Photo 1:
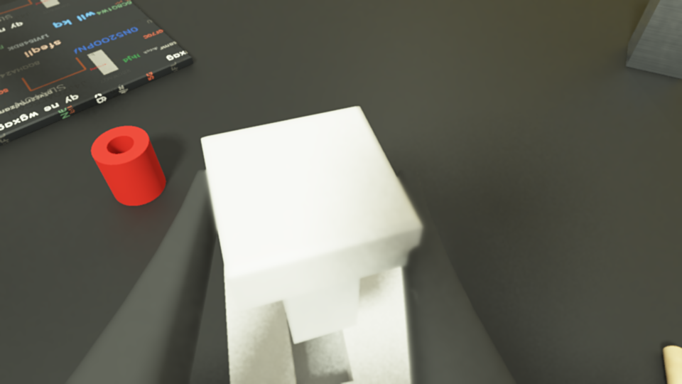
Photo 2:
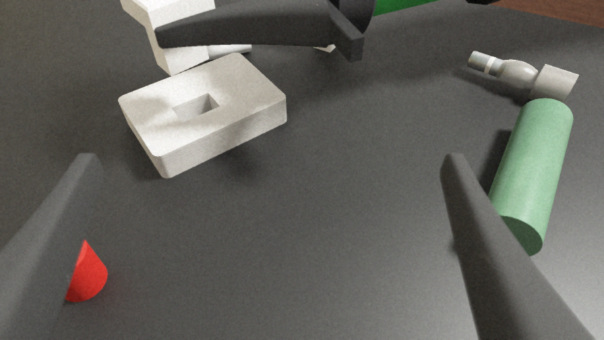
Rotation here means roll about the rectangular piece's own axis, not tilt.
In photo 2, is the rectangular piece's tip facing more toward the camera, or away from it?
away

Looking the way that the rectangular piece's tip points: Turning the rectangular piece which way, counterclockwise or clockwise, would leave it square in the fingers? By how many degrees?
clockwise, 17.7°

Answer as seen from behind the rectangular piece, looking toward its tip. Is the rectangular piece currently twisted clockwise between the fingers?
no
